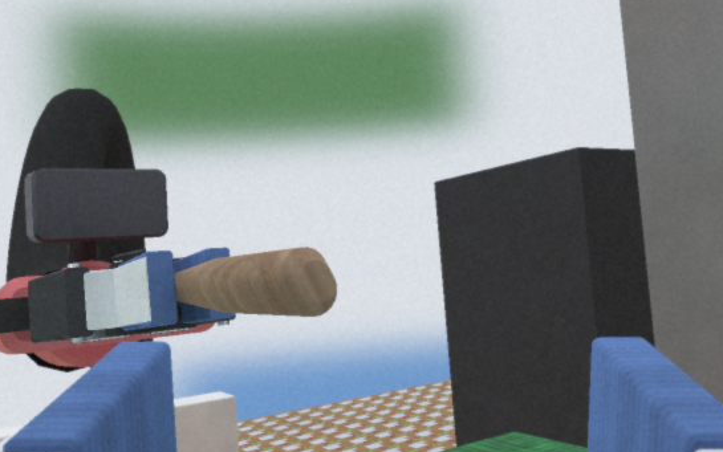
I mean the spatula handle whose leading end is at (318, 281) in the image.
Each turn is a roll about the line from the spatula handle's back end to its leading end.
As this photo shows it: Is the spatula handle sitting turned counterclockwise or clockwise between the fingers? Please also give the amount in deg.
27 degrees counterclockwise
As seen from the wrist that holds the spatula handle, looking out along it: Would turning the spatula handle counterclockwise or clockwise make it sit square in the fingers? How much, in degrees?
27 degrees counterclockwise
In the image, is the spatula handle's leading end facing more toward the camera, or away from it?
toward
